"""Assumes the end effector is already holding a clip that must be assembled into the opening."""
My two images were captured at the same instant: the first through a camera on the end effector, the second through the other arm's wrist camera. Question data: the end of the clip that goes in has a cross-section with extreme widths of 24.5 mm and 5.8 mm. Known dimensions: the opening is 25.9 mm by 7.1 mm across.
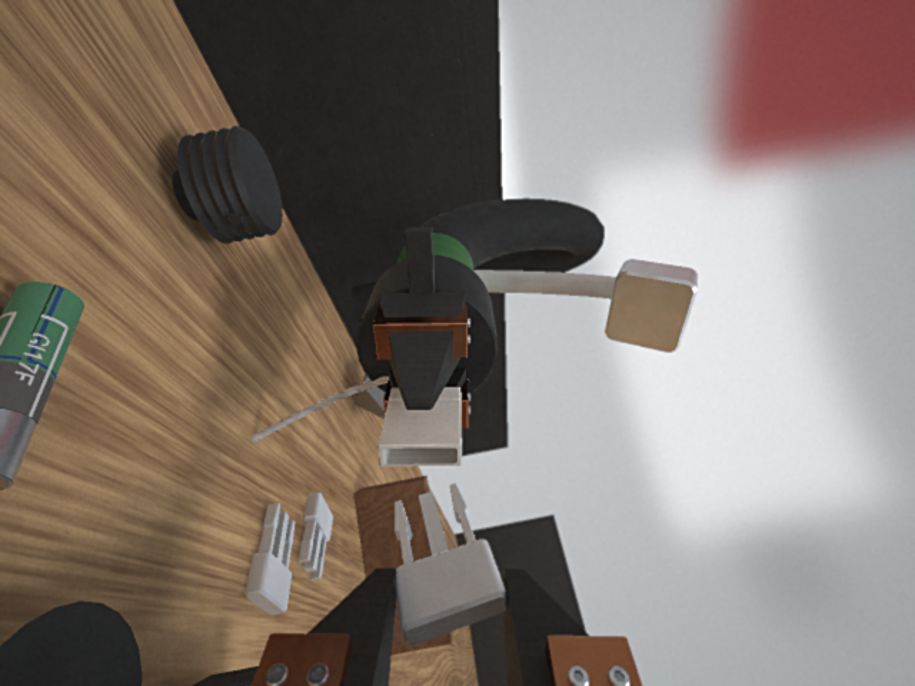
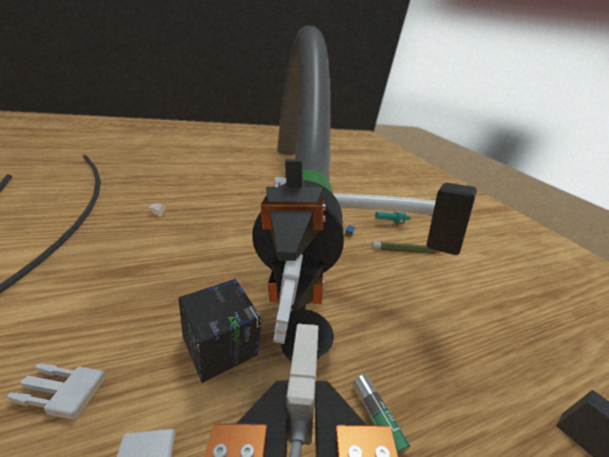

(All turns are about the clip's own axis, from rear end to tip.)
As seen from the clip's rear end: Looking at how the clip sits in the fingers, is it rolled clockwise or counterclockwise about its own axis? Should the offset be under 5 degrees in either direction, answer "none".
counterclockwise
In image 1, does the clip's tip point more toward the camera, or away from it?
away
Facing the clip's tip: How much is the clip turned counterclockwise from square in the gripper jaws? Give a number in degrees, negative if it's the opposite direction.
-11
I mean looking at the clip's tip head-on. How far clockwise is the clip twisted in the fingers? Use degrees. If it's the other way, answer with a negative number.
11
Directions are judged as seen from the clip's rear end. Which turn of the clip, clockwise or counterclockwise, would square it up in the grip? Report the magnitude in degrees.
clockwise, 11 degrees
